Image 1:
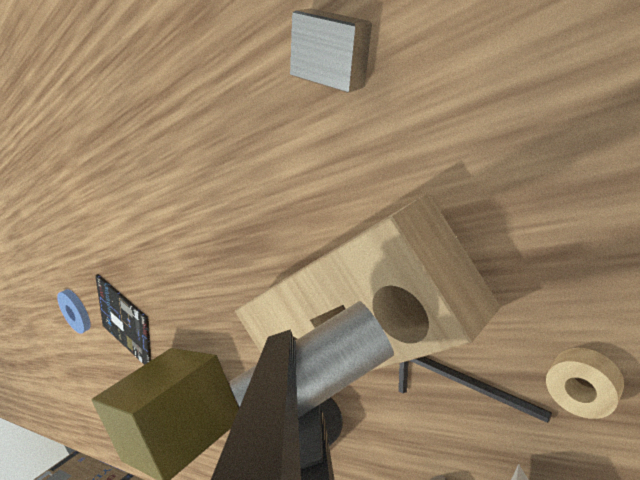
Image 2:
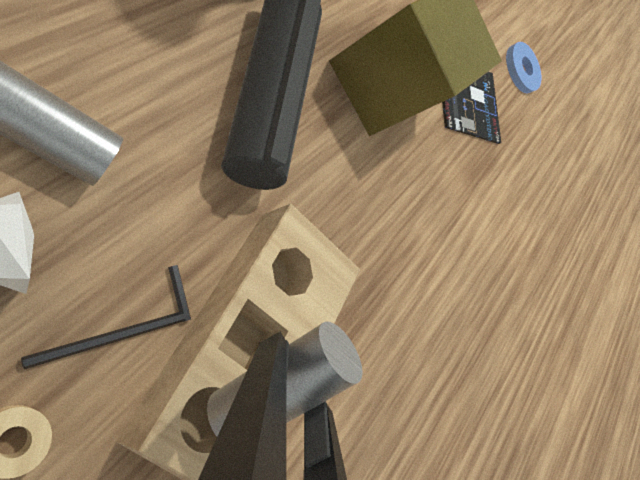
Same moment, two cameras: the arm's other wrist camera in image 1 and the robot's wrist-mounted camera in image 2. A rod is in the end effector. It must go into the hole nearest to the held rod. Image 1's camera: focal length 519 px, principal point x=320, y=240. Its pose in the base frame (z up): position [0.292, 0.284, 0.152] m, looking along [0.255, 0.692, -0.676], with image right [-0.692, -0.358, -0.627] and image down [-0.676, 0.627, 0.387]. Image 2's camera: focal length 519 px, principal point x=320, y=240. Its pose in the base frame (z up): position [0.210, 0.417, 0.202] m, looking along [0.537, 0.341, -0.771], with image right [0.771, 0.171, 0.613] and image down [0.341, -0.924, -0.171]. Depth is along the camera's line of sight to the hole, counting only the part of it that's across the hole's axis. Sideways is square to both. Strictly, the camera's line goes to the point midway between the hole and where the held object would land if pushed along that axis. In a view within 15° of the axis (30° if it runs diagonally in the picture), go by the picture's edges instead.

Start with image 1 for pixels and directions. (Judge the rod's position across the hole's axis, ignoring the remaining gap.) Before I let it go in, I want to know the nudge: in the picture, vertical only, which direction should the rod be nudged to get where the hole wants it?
Down

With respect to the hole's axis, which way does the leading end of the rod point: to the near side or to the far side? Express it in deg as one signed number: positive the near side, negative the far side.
32

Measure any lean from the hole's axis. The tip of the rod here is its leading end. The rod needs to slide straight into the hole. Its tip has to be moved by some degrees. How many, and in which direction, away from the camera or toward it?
32 degrees, away from the camera.

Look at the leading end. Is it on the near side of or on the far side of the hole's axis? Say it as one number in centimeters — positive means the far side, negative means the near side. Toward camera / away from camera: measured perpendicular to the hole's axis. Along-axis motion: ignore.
0.2

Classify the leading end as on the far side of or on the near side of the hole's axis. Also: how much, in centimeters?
far side, 0.2 cm
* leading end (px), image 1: x=375, y=328
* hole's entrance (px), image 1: x=399, y=314
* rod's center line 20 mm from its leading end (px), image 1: x=324, y=360
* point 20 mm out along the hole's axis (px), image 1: x=366, y=345
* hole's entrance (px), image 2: x=209, y=419
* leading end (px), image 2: x=230, y=418
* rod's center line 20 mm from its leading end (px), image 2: x=272, y=392
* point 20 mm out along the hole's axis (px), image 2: x=237, y=425
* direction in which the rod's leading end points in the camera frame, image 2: [-0.76, 0.54, 0.36]
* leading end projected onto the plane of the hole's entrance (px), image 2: x=216, y=415
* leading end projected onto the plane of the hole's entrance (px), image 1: x=392, y=313
